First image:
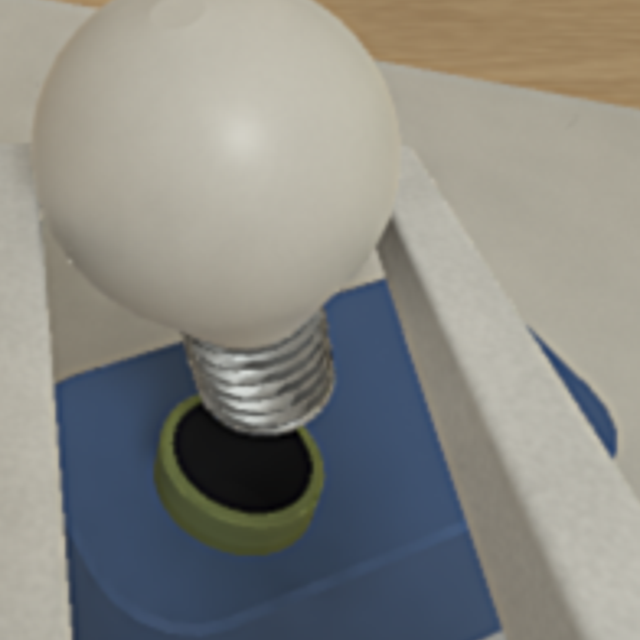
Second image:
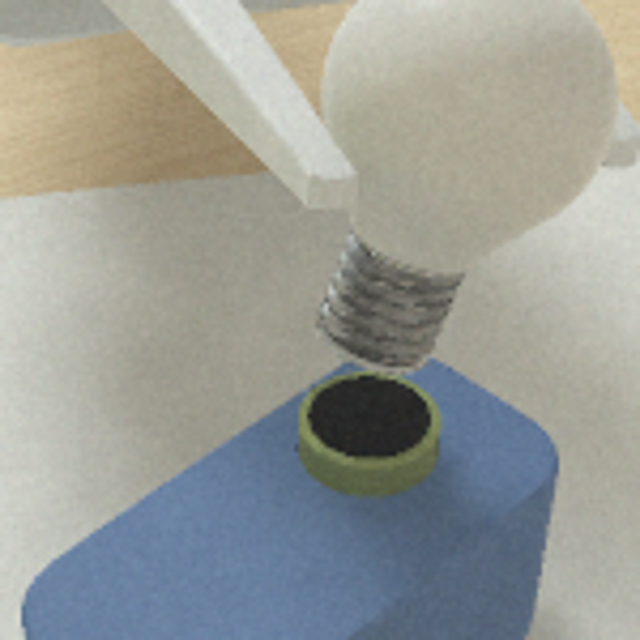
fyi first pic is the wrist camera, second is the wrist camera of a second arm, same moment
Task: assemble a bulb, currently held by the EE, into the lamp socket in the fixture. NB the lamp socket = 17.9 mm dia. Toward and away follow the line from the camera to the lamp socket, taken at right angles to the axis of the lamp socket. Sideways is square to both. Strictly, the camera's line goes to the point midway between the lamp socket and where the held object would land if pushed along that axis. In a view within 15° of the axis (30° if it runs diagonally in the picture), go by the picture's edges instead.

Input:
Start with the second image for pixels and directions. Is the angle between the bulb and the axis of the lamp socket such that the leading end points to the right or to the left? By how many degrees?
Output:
Left, 16.9°
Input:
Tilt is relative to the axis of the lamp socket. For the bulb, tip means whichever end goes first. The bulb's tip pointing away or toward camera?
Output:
toward
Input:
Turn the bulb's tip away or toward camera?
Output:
away
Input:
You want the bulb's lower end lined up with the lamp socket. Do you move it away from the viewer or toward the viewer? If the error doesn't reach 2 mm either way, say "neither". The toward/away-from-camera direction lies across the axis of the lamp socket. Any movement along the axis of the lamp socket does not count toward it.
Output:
neither
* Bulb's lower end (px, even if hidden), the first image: (265, 378)
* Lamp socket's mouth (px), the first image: (242, 453)
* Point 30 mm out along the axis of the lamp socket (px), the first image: (289, 286)
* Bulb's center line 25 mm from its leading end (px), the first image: (232, 239)
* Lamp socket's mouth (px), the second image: (369, 416)
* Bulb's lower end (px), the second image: (370, 342)
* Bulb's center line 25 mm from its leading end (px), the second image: (432, 188)
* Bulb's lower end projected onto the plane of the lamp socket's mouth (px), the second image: (367, 417)
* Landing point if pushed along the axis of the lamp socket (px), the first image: (244, 452)
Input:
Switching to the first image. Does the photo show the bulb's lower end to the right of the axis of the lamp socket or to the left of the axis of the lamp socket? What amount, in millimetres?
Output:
Right, 0.3 mm
